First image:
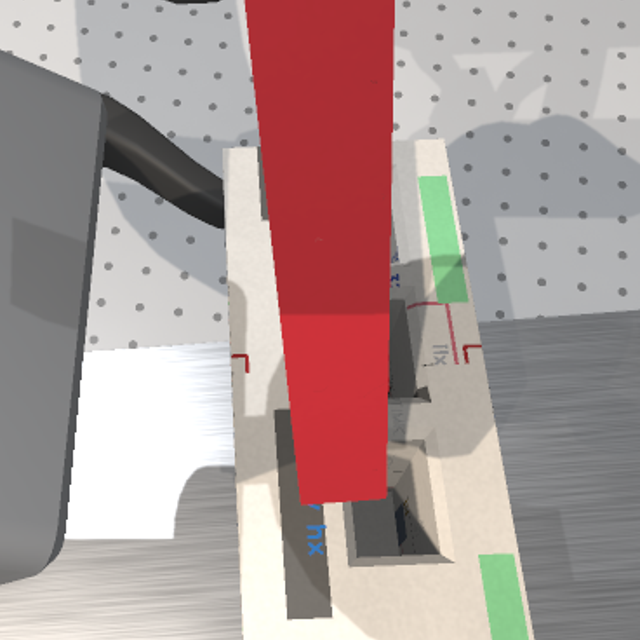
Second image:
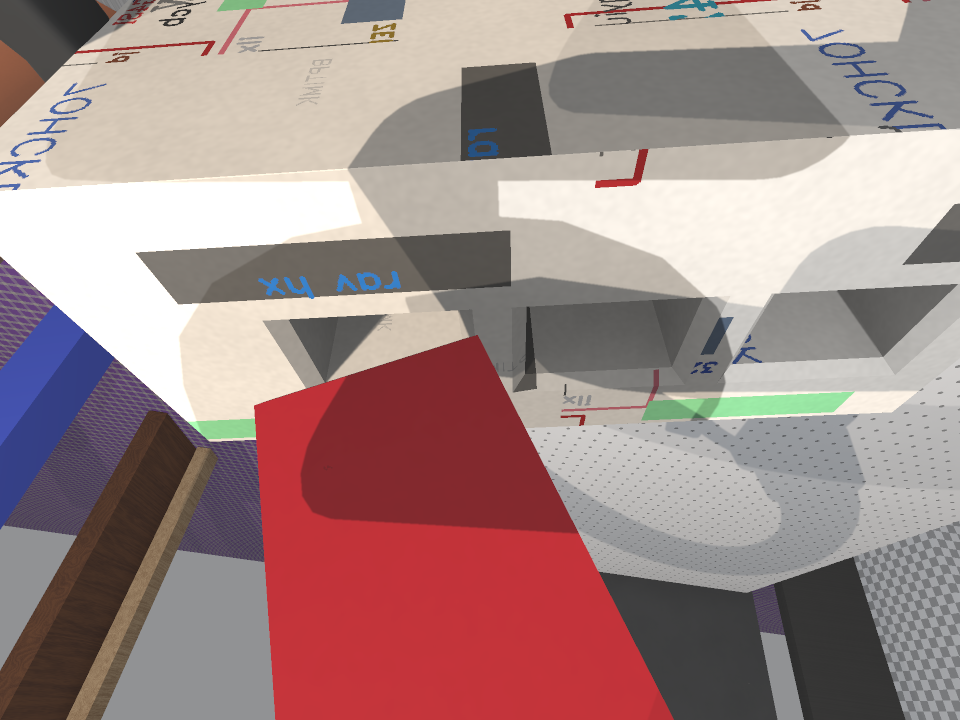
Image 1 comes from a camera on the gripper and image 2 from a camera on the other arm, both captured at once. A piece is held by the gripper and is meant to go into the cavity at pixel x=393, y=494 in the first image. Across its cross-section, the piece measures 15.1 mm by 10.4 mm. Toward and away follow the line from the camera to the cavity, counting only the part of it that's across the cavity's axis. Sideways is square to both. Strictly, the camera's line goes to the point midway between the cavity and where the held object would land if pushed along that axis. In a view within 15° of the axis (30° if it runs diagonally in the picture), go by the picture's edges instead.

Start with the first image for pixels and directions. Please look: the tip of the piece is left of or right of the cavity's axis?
left
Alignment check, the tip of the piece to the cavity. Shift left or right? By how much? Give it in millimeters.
8.8 mm right
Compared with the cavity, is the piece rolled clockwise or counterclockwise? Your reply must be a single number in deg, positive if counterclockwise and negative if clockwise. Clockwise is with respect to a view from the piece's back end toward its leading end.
0
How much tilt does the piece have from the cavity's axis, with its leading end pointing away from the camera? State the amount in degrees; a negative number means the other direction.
-14
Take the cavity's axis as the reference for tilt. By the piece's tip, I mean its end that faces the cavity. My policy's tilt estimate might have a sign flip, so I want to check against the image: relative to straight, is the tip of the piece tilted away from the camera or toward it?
The tip is tilted toward the camera.
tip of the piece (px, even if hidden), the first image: (337, 454)
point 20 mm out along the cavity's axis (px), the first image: (420, 452)
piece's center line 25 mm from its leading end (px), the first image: (329, 317)
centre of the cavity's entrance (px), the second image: (383, 361)
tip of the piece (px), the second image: (385, 406)
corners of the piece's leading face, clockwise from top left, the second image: (269, 400), (465, 338), (476, 411), (314, 466)
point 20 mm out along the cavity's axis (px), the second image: (359, 571)
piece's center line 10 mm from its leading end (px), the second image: (420, 528)
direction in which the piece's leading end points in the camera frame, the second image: [-0.34, -0.70, 0.63]
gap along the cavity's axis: 10.3 mm
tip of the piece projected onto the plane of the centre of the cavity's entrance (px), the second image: (396, 303)
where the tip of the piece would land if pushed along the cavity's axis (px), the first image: (329, 475)
